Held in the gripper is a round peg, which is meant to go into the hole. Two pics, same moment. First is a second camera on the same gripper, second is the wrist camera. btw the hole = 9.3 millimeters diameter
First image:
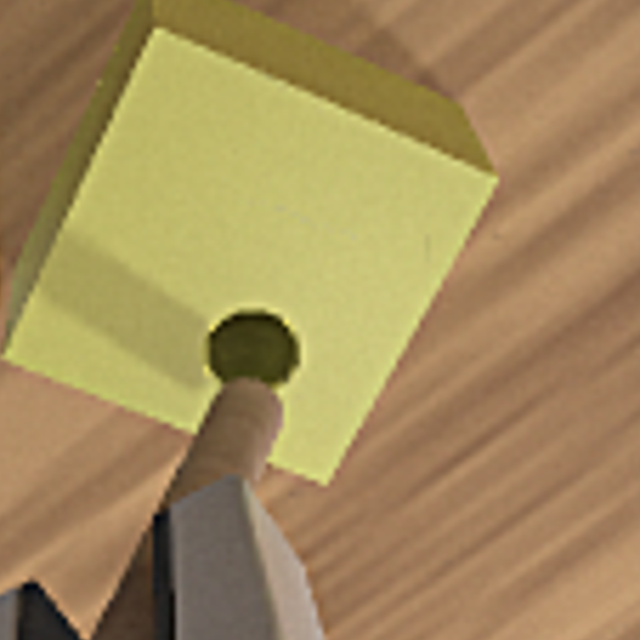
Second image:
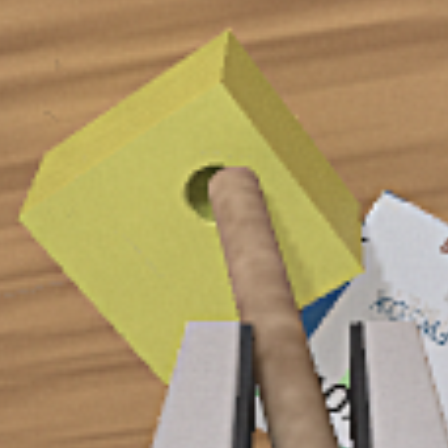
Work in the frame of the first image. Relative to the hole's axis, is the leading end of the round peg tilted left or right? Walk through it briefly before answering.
Leading end at (248, 412)
30 mm back along its center line: (175, 566)
If it were straight, that would be at (268, 584)
The difference has a component of 89.8 px left
At about 11.57 px/mm, that's 89.8 / 11.57 = 7.8 mm
Its rear end leans asin(7.8 / 30) = 15° that way, so its leading end points right
=> Right
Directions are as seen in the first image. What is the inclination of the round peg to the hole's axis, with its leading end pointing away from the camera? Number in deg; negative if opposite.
4
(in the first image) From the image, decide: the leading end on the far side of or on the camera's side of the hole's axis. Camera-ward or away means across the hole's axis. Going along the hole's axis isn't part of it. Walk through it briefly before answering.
The first image: leading end at (248, 412), hole at (250, 353)
The second image: leading end at (233, 187), hole at (217, 196)
Let g be the gap along the axis, d the offset away from the first image's camera, and s the offset to the right in the first image
s ≈ -1.0 mm
In the first image it looks 5.8 mm out along the axis: 0.47 g + 0.88 d + 0.01 s = 5.8
In the second image it looks -1.6 mm out along the axis: 0.47 g - 0.85 d - 0.23 s = -1.6
Solving: g = 4.1 mm, d = 4.4 mm
=> Far side
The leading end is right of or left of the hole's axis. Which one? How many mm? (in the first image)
1.0 mm left
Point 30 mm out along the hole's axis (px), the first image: (271, 514)
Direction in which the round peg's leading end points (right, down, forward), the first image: [0.27, -0.44, 0.86]
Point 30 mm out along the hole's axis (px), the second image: (203, 307)
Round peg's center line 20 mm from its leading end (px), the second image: (259, 279)
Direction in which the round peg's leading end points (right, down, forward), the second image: [-0.21, -0.62, 0.76]
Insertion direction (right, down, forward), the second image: [0.00, -0.49, 0.87]
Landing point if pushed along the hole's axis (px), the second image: (235, 174)
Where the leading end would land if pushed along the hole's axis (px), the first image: (245, 392)
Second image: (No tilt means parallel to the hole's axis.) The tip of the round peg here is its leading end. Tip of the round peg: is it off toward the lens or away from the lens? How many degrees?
Toward the lens, 8°
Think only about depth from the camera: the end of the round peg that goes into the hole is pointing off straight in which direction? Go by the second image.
Toward the camera
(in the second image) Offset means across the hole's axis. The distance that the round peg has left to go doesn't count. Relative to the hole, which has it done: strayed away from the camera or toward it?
toward
